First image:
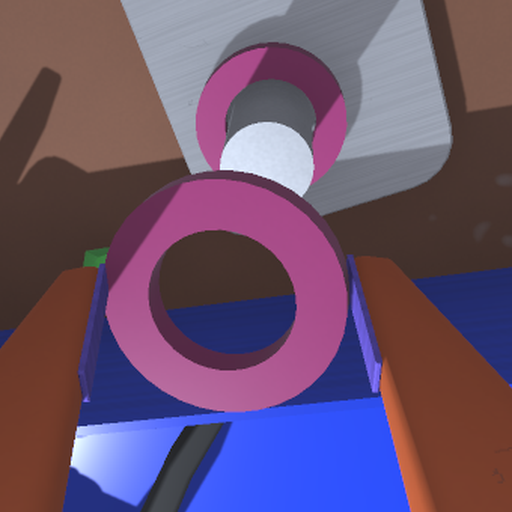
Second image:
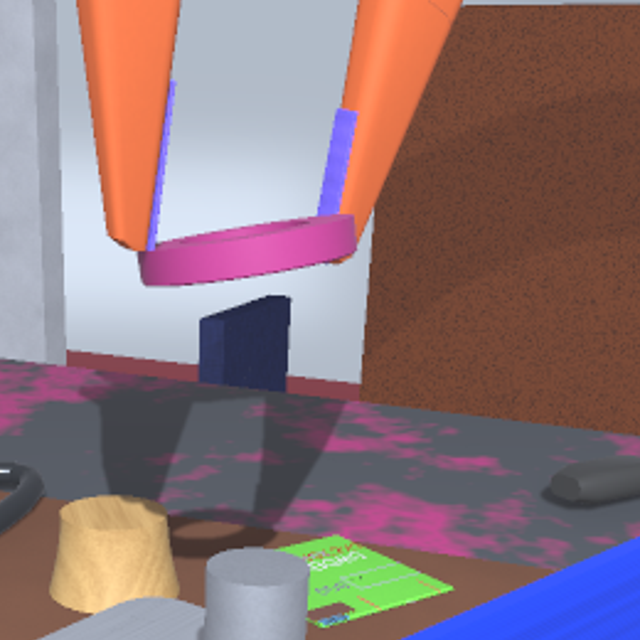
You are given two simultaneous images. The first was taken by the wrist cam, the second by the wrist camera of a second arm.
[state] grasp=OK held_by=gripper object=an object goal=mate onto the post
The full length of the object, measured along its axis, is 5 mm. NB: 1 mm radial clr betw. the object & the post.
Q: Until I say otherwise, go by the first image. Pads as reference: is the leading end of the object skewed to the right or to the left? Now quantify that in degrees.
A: 12 degrees right

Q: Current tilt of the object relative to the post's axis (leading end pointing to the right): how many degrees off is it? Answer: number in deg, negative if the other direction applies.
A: +8

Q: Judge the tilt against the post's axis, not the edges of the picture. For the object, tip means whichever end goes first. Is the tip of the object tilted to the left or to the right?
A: The tip is tilted to the right.

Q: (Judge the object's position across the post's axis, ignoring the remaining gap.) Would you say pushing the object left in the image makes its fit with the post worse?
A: Yes

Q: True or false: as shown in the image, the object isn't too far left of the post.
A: False

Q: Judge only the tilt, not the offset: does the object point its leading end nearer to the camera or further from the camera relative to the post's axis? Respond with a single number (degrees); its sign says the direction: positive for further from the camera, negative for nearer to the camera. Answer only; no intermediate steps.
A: +7

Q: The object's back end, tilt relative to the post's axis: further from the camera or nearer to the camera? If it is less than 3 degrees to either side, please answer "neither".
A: Nearer
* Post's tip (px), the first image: [266, 168]
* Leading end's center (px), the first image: [228, 288]
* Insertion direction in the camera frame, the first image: [0.09, -0.53, 0.84]
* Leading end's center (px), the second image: [248, 267]
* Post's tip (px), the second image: [258, 566]
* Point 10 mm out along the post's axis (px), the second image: [260, 508]
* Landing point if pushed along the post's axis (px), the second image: [237, 568]
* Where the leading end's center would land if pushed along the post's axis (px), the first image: [247, 163]
